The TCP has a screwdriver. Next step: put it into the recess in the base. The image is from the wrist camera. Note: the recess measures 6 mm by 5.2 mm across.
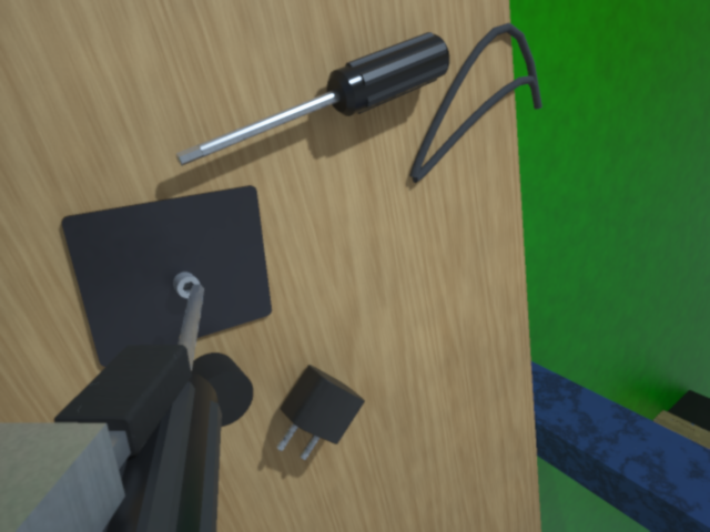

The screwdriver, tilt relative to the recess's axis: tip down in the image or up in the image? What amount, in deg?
1° up
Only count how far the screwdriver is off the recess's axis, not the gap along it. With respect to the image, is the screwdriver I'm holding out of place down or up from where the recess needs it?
up
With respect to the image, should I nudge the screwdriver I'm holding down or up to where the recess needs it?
down
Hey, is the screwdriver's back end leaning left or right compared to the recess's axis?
Left
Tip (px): (197, 289)
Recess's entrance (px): (189, 287)
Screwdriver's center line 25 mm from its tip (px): (192, 313)
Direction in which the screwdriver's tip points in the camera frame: [-0.22, -0.33, 0.92]
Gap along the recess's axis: 15.3 mm
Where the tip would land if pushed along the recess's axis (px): (187, 279)
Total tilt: 21°
